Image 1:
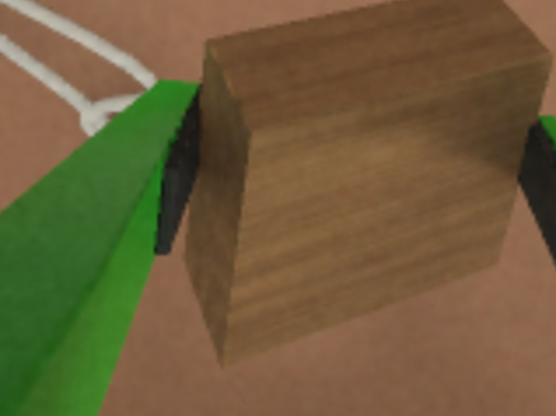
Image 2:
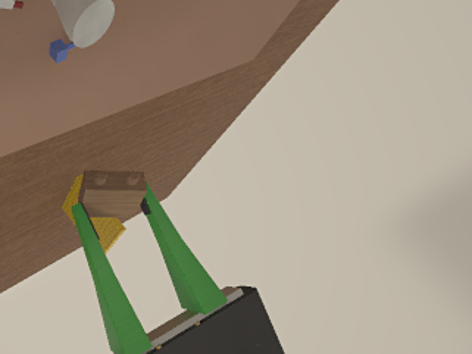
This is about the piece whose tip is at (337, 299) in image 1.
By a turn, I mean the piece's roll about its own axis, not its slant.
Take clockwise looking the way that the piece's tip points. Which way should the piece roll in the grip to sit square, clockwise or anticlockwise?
clockwise
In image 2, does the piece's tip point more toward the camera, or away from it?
toward
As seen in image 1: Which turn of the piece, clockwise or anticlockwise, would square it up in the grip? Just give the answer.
clockwise
